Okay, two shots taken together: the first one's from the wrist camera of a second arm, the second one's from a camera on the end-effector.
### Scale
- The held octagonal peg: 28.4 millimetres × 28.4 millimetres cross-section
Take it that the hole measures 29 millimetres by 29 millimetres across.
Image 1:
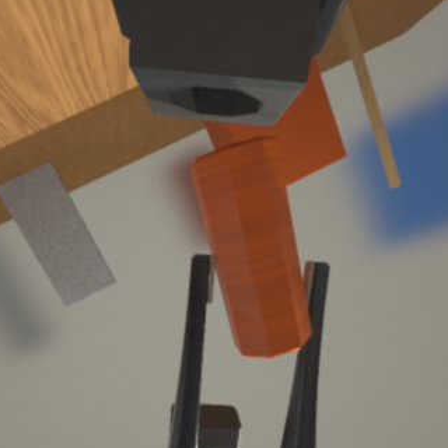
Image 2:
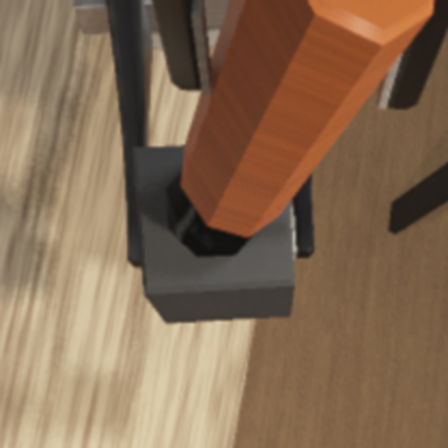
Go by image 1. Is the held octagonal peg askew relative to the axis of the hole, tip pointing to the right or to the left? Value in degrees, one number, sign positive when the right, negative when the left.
-20

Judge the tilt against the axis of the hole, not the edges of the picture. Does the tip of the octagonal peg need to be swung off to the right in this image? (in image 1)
Yes.

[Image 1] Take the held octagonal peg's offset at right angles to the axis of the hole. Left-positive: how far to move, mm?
7 mm

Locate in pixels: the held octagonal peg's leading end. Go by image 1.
(230, 150)

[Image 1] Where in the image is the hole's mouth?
(215, 103)

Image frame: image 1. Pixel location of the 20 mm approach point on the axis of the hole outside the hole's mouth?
(209, 170)

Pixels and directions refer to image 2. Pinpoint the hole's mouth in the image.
(213, 207)

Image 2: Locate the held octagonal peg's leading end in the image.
(232, 182)

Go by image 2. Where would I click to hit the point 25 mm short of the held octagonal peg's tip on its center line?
(261, 125)

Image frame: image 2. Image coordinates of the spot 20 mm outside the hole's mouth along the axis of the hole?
(205, 170)

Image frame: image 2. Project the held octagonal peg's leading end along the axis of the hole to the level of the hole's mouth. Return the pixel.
(235, 205)

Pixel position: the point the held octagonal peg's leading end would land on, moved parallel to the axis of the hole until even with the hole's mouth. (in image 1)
(235, 105)
